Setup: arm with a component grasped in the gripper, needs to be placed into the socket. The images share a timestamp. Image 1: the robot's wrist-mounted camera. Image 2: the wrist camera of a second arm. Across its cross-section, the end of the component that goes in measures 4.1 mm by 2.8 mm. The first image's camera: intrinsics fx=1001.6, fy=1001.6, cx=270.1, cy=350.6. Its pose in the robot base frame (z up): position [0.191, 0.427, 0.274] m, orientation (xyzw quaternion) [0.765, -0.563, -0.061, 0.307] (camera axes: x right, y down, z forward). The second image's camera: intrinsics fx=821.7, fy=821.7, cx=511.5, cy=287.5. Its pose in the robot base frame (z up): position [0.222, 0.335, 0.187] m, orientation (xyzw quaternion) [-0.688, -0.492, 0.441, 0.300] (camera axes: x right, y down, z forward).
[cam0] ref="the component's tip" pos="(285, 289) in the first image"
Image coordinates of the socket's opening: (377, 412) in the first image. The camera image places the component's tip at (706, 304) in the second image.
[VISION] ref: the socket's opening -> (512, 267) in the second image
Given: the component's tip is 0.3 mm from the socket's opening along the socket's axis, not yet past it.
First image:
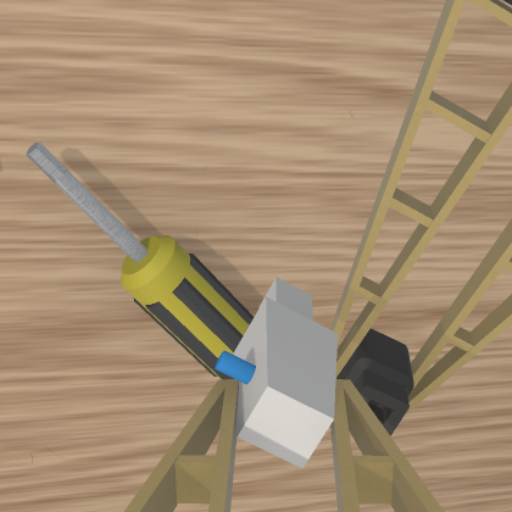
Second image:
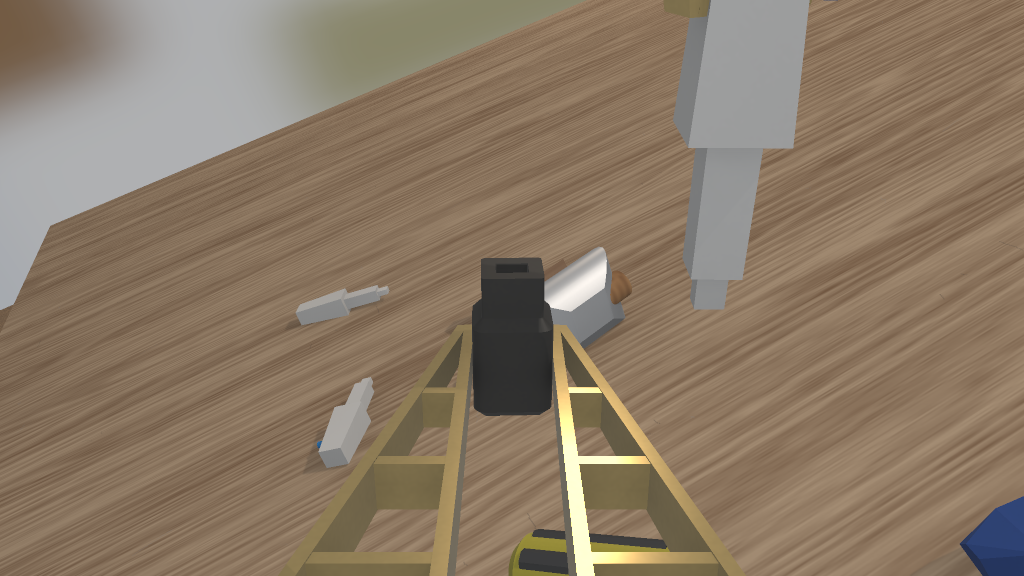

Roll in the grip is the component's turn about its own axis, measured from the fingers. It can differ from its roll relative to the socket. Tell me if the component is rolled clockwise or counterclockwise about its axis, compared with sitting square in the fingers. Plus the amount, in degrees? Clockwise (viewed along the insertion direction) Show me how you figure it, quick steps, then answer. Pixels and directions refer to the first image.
Across its leading end, its midline runs from (274, 284) to (295, 295)
Square in the fingers, that would run from (273, 289) to (297, 289)
So it's rolled about 29° clockwise
Answer: clockwise, 29°

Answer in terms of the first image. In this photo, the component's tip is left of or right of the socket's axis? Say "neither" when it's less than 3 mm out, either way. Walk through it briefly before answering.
Leading end at (285, 289), socket at (377, 412)
Gap along the axis ≈ 0.3 mm
Pushed straight in, it lands at (285, 289)
Its miss has a component of 89.6 px left
Scale that way ≈ 5.58 px/mm
Offset = 89.6 / 5.58 = 16.1 mm
Answer: left

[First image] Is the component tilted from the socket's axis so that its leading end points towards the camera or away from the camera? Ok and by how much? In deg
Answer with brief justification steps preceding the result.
If it were straight, the component would be seen about 24° from end-on
It's seen about 20° from end-on
Its tail end leans 24 - 20 = 4° towards the camera, so its leading end points away from the camera
Answer: away, 4°

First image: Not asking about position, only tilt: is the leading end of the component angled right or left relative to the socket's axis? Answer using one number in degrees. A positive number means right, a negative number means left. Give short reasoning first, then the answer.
Leading end at (285, 289)
50 mm back along its center line: (285, 420)
If it were straight, that would be at (272, 443)
The difference has a component of 13.8 px right
At about 7.73 px/mm, that's 13.8 / 7.73 = 1.8 mm
Its tail end leans asin(1.8 / 50) = 2° that way, so its leading end points left
Answer: -2

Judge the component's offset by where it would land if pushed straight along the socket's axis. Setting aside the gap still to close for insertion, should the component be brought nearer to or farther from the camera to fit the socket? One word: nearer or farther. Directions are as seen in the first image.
farther

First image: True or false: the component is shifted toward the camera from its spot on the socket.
True
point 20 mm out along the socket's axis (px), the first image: (383, 472)
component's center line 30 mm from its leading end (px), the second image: (736, 87)
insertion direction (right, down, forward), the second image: [0.00, 0.91, 0.42]
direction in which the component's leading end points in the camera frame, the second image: [-0.01, 0.88, 0.48]
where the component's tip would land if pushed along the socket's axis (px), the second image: (706, 306)
